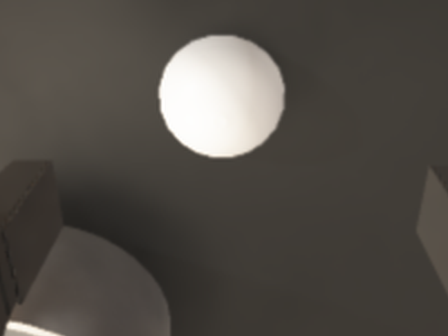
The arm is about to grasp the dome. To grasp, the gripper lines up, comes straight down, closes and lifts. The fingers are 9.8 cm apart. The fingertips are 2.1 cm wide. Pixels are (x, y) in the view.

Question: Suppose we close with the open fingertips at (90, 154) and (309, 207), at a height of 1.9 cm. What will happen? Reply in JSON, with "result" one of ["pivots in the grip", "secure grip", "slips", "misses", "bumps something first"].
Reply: {"result": "misses"}
